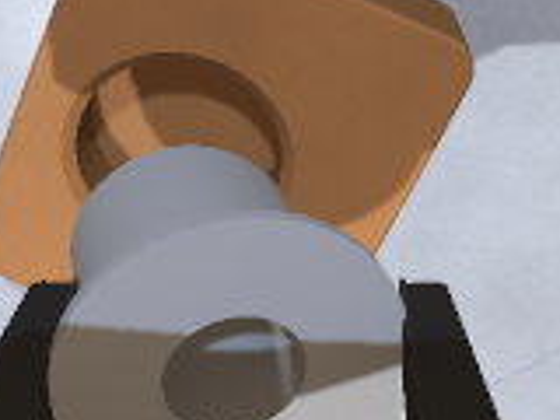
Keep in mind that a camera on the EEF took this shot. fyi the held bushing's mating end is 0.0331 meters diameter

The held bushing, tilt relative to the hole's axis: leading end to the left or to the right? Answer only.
left
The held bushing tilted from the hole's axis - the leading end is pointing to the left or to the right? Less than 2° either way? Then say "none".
left
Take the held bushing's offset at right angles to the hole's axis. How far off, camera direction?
5 mm too far from the camera.
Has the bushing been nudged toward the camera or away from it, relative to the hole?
Away from it
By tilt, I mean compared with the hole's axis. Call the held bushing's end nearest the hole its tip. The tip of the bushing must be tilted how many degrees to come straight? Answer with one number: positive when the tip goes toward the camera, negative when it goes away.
+5°
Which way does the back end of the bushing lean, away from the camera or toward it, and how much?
Toward the camera, 5 degrees.
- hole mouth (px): (176, 162)
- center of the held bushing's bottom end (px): (182, 246)
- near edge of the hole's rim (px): (199, 68)
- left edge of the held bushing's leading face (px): (72, 233)
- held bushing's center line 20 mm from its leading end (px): (212, 322)
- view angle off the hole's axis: 28°
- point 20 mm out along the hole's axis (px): (158, 225)
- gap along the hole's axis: 16 mm
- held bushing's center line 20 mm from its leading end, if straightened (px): (164, 326)
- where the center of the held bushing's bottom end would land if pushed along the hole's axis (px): (194, 194)
